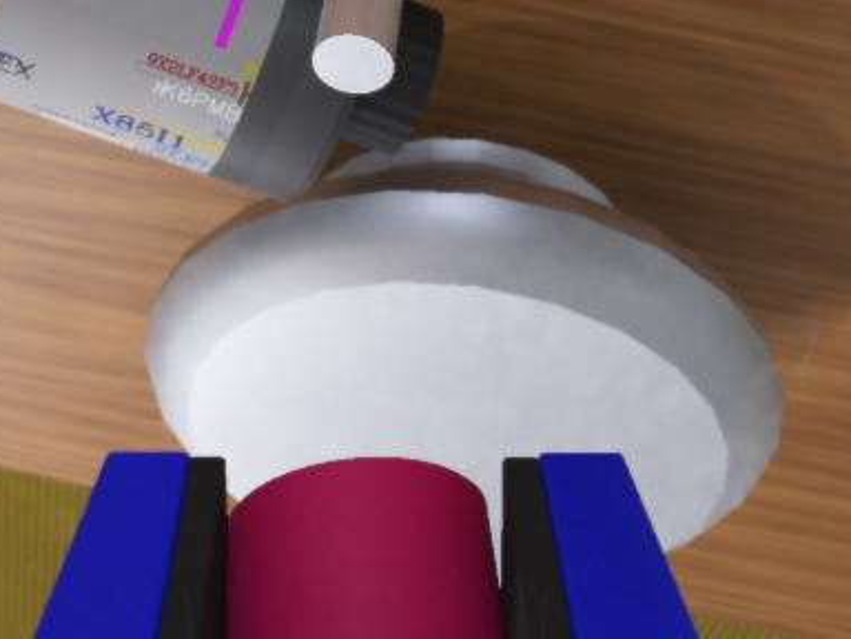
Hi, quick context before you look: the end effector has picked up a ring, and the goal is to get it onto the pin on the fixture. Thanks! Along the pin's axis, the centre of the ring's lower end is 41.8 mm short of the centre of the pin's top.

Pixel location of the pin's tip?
(352,64)
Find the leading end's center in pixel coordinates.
(356,517)
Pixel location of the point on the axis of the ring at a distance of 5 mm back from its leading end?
(363,598)
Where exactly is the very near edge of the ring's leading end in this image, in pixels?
(369,454)
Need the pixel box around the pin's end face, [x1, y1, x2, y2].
[312, 34, 393, 93]
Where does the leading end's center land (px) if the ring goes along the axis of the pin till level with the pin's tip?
(410,68)
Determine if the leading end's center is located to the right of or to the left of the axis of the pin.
right
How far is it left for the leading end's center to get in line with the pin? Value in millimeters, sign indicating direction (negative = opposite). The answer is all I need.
5
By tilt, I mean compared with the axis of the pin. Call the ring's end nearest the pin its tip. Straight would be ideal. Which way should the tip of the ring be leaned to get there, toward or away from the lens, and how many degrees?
Away from the lens, 3°
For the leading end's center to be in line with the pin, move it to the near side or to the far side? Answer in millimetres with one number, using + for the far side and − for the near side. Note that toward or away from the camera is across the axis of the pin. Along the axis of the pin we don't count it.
1
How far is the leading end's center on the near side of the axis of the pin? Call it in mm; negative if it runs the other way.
1
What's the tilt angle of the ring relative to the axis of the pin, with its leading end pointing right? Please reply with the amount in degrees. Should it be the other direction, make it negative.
-12
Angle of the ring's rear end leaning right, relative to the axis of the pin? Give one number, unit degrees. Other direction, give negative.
12
